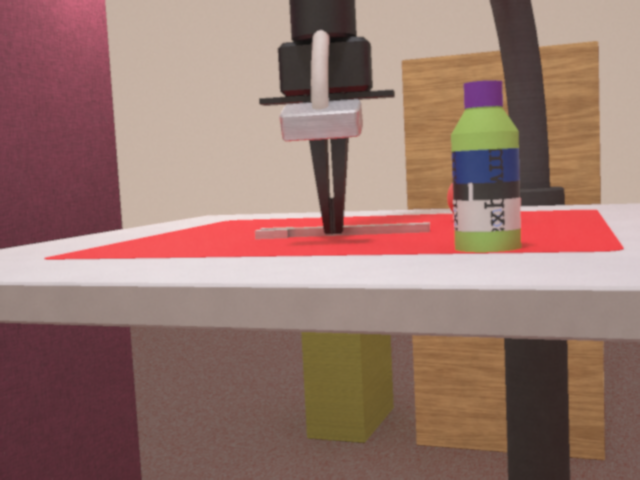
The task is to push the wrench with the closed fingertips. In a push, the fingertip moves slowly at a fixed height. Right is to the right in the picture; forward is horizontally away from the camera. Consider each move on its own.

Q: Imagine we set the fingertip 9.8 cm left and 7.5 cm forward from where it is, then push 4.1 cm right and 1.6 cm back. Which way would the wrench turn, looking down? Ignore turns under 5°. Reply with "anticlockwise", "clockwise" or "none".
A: none

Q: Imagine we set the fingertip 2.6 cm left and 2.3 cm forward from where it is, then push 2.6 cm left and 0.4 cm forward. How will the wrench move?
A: It slides along with almost no turn.

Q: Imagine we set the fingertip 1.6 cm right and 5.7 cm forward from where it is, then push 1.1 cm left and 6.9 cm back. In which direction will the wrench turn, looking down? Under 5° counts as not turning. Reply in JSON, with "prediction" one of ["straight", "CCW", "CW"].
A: {"prediction": "CW"}

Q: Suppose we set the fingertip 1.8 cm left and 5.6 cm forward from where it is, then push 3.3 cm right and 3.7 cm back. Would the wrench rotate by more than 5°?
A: No.

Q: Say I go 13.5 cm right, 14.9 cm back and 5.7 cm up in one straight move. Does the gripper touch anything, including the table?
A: Yes

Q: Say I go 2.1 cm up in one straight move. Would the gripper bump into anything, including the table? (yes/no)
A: no

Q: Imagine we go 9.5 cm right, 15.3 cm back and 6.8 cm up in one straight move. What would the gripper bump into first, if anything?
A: The bottle
